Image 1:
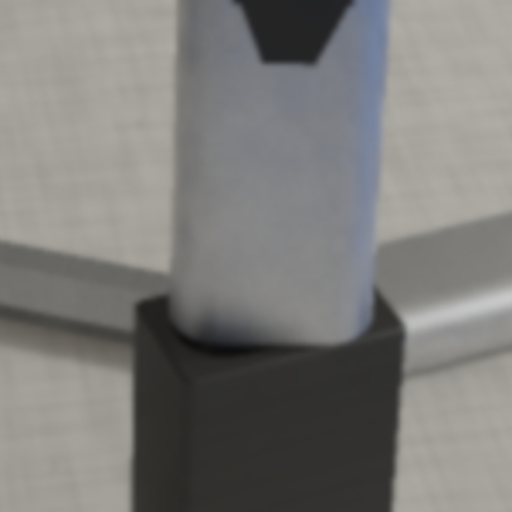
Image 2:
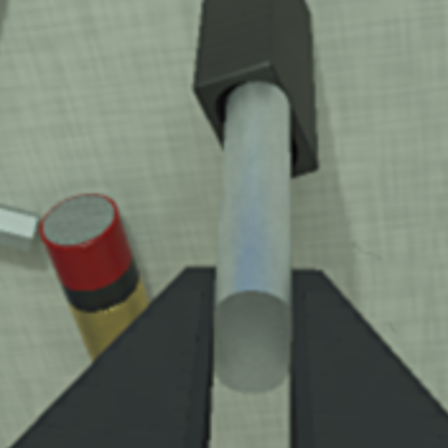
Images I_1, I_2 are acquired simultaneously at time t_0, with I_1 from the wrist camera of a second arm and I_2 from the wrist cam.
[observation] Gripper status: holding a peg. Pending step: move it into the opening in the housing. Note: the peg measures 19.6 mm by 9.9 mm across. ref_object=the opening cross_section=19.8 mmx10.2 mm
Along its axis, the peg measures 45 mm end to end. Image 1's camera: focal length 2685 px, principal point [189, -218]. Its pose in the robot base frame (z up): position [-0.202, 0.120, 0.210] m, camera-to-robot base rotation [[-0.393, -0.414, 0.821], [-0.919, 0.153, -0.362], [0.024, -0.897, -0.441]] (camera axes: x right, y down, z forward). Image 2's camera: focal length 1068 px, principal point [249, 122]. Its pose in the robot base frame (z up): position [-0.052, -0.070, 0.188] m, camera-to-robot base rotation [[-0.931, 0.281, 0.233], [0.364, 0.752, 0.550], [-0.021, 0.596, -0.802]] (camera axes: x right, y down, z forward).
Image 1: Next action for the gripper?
Turn the peg 22 degrees counterclockwise, as seen from its back end. Then push it straight in.
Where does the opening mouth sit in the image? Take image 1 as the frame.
[270, 312]
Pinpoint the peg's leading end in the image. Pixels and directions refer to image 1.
[270, 311]
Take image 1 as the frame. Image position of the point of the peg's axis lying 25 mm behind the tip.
[280, 92]
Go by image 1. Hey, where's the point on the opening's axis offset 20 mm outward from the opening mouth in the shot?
[278, 139]
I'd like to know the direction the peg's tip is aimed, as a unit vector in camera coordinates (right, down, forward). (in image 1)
[-0.02, 0.90, 0.44]
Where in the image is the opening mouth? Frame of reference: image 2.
[257, 130]
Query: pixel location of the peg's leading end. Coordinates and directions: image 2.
[257, 131]
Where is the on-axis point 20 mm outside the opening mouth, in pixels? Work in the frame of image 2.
[255, 212]
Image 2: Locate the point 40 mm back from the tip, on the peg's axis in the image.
[252, 313]
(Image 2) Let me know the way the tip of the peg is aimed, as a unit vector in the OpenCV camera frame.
[0.02, -0.60, 0.80]
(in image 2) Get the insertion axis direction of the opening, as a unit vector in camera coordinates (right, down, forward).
[0.02, -0.60, 0.80]
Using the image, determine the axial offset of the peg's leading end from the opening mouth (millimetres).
0.1 mm
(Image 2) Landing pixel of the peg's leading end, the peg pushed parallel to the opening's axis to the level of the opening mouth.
[257, 130]
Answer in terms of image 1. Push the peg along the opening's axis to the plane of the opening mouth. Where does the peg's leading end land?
[270, 313]
